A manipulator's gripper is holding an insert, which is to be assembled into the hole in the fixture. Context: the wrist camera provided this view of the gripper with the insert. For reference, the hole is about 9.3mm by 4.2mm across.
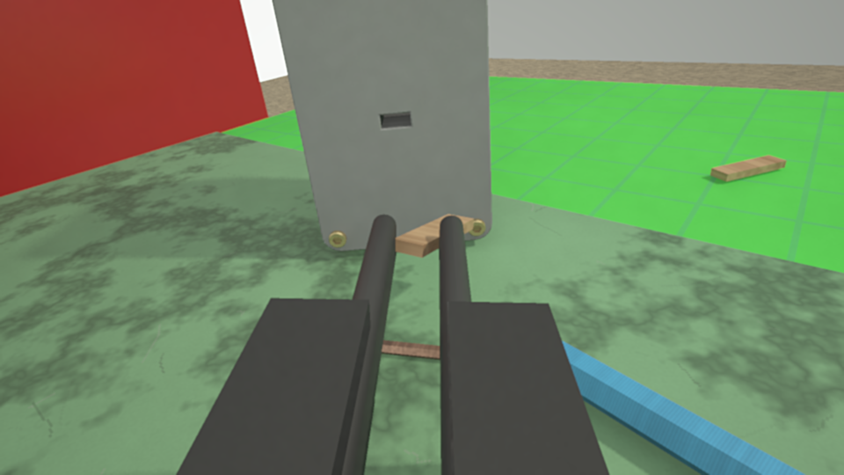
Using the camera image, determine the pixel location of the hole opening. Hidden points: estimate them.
(395, 120)
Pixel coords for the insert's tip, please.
(460, 221)
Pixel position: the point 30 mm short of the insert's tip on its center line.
(408, 248)
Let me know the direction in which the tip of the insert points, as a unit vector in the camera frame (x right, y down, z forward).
[0.49, -0.24, 0.84]
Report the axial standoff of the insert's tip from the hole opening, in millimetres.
20.0 mm
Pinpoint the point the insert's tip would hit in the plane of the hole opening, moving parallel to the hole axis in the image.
(455, 194)
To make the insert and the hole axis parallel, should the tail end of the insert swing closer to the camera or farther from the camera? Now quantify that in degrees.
Farther, 15°
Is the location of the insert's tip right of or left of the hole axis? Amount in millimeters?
Right, 17.4 mm
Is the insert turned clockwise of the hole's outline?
Yes.
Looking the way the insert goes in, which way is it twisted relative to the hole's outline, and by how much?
Clockwise, 5°
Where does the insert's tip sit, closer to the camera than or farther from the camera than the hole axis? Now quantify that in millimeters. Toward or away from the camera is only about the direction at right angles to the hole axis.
Farther, 25.3 mm
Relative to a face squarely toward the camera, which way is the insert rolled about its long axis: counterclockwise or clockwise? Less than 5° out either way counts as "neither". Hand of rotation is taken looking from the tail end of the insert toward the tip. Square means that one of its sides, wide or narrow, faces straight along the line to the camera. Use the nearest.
Clockwise
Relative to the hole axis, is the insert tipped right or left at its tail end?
Left
